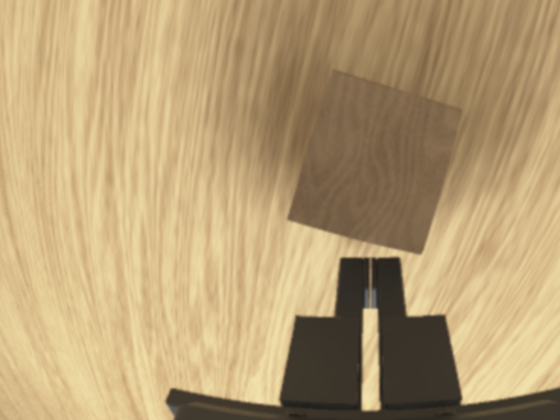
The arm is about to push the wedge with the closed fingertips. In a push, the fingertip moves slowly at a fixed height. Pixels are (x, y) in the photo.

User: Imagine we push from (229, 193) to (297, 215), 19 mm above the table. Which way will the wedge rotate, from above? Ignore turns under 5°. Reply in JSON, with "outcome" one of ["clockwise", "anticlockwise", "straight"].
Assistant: {"outcome": "anticlockwise"}
